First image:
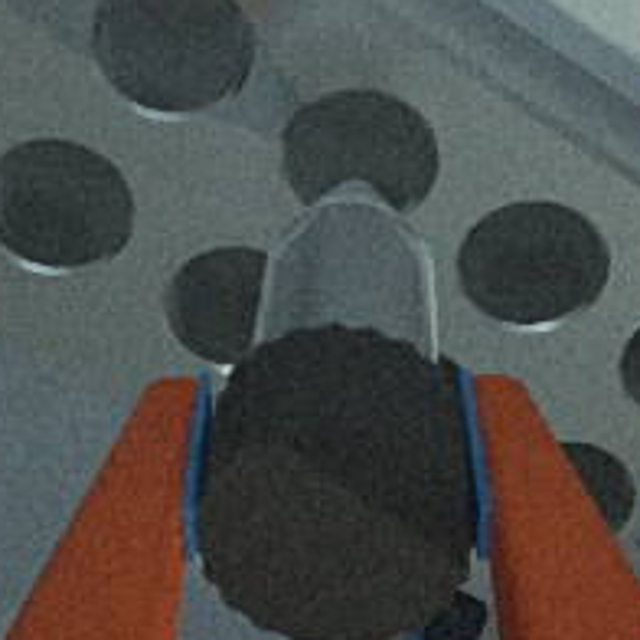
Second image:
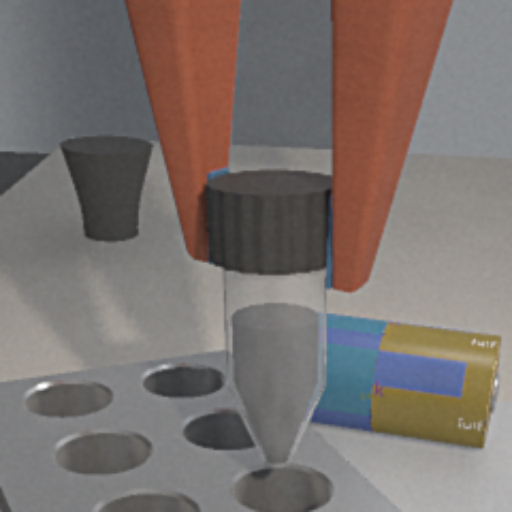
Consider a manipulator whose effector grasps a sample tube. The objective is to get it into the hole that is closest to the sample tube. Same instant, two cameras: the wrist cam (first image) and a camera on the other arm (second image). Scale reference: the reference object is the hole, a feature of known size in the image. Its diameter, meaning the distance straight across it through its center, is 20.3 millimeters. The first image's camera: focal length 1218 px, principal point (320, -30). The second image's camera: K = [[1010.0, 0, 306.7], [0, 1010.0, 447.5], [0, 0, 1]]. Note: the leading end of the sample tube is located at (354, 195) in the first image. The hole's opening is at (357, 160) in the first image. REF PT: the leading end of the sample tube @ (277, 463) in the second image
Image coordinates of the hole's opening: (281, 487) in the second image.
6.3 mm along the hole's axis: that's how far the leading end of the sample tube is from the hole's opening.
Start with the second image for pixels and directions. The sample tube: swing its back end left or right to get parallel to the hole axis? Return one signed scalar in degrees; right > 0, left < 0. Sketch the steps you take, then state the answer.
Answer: Tip at (277, 463)
50 mm back along its center line: (274, 219)
If it were straight, that would be at (284, 222)
The difference has a component of 11.1 px left
At about 5.47 px/mm, that's 11.1 / 5.47 = 2.0 mm
Its back end leans asin(2.0 / 50) = 2° that way, so its tip points right
Answer: 2

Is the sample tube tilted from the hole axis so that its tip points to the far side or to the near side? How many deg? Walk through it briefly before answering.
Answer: If it were straight, the sample tube would be seen about 61° from end-on
It's seen about 64° from end-on
Its back end leans 64 - 61 = 3° to the far side, so its tip points to the near side
Answer: 3° to the near side
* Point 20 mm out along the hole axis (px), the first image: (361, 247)
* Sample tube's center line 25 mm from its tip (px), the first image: (346, 314)
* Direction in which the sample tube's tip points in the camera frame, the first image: [0.06, -0.35, 0.93]
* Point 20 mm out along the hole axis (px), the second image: (284, 400)
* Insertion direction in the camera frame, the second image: [-0.04, 0.88, 0.46]
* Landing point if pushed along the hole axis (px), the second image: (276, 489)
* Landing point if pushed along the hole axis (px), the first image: (353, 170)
